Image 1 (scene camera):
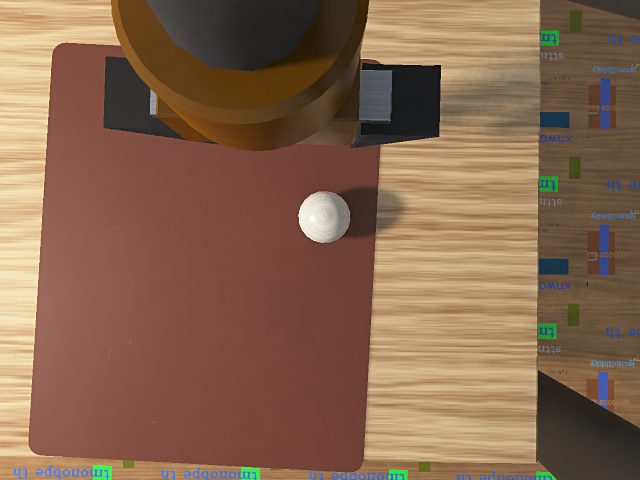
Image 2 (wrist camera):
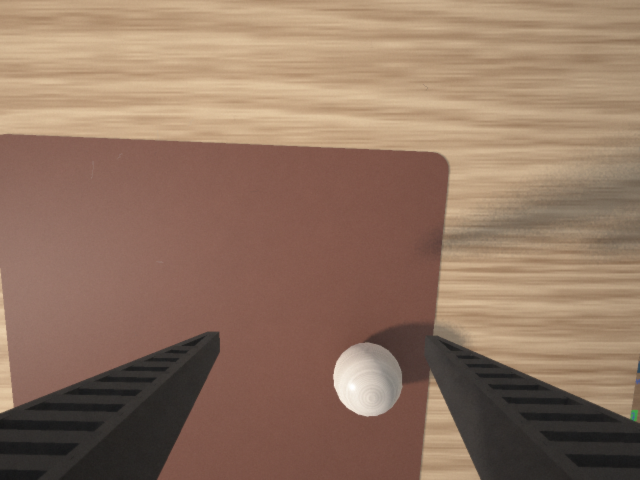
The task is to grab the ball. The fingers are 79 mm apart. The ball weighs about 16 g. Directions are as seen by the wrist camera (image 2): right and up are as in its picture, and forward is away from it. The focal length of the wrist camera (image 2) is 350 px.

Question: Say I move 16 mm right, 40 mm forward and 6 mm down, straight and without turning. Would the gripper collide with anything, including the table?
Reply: No.

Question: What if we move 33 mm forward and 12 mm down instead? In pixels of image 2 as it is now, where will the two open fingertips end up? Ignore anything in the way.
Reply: (239, 347) and (404, 350)

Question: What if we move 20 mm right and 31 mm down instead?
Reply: (271, 422) and (477, 426)

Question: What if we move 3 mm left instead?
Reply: (211, 341) and (416, 345)

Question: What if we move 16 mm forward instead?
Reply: (229, 330) and (412, 333)

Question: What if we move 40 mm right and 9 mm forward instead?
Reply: (323, 335) and (516, 338)

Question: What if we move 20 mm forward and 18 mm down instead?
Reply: (232, 369) and (411, 373)
